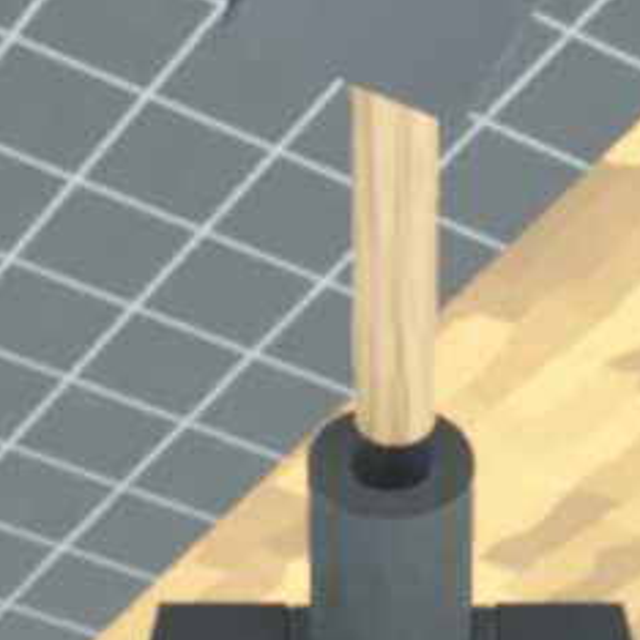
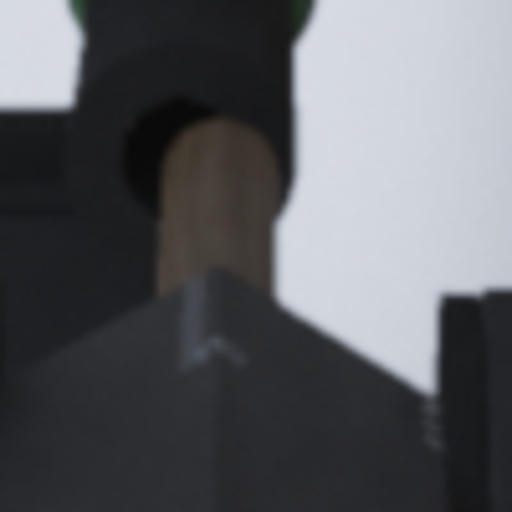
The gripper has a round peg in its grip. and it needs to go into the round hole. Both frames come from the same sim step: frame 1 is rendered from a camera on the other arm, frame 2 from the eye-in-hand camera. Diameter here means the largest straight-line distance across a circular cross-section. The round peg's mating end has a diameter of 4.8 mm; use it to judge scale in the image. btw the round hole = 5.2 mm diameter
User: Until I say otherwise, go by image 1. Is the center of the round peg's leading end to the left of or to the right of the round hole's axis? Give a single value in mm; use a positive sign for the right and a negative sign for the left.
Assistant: +0.2

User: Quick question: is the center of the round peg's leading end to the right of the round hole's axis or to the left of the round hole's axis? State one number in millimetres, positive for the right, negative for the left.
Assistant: +0.2

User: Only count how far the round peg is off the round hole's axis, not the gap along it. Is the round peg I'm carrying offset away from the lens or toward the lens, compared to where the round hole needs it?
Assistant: It's offset away from the lens.

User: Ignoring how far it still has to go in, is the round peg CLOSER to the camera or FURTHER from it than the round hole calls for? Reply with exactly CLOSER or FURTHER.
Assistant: FURTHER
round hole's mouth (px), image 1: (390, 459)
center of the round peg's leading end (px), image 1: (395, 418)
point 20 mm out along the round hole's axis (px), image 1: (390, 187)
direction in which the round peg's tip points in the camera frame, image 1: [0.00, 0.88, 0.48]
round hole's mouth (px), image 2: (181, 158)
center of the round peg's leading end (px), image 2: (221, 176)
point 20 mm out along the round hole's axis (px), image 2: (173, 309)
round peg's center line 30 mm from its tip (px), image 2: (215, 421)
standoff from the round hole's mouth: 1.7 mm
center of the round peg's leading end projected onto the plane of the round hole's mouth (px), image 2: (222, 164)
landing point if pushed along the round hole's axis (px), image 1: (395, 440)
